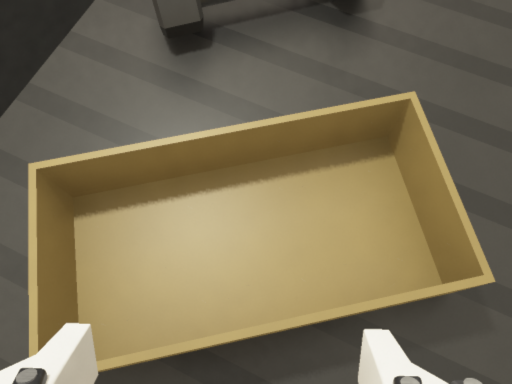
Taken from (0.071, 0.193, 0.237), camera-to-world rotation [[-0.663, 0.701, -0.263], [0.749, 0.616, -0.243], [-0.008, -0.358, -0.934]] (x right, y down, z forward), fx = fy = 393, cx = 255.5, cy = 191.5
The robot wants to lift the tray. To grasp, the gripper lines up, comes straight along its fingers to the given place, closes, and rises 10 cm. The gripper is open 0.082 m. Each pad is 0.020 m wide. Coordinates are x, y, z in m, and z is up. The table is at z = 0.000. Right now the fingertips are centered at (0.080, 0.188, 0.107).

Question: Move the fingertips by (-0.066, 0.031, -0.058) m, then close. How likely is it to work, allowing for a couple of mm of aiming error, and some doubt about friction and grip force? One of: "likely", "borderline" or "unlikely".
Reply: unlikely
